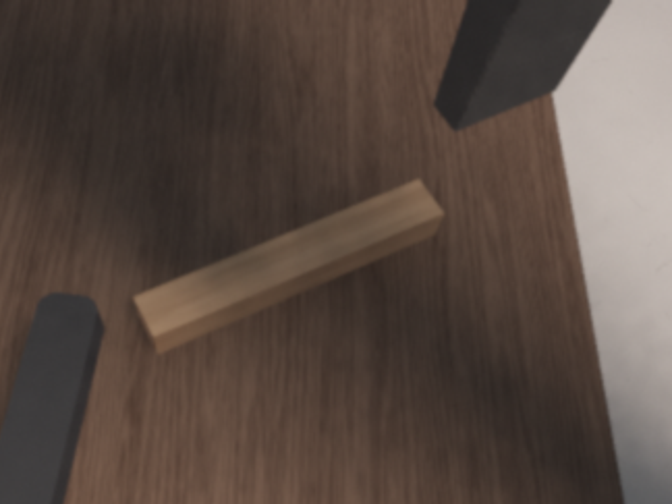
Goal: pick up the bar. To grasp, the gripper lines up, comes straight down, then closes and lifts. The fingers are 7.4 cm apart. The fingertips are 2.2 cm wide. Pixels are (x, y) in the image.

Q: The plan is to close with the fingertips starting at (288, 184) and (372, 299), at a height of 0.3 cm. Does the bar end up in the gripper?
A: Yes
